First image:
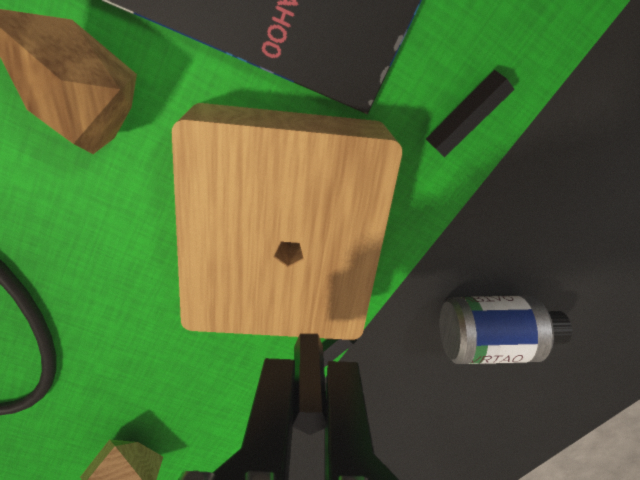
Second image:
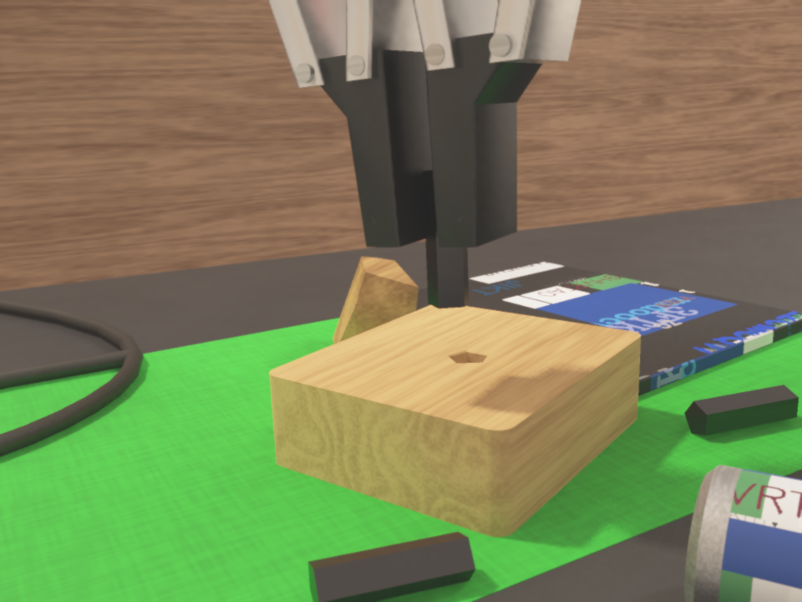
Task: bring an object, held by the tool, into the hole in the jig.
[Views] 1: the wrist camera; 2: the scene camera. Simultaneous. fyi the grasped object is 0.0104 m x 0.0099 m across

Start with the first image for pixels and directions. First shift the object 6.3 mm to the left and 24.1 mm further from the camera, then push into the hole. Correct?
No. That move goes the wrong way. Turn the object 5° clockwise, as seen from its tail end. Move the object 6.3 mm to the left and 24.1 mm nearer to the camera. Then guide it straight in.

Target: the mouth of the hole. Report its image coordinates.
(289, 253)

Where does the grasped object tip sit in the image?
(308, 342)

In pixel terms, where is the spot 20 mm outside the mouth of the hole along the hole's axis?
(289, 284)

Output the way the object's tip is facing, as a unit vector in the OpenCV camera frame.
[-0.02, -0.46, 0.89]

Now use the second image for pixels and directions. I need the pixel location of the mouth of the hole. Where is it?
(468, 357)

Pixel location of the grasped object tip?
(449, 303)

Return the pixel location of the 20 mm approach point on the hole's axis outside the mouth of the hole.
(467, 289)

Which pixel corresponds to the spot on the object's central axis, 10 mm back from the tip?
(448, 264)

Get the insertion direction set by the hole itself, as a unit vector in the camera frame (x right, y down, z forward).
[0.03, 0.97, 0.25]

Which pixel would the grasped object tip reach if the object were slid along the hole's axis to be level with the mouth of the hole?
(450, 387)

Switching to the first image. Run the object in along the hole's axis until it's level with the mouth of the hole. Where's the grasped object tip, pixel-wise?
(306, 304)

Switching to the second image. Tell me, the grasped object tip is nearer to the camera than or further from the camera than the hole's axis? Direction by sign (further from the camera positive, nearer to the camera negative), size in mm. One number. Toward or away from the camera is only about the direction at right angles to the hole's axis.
-24.5

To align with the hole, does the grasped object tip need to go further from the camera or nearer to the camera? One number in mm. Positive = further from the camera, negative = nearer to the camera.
24.5
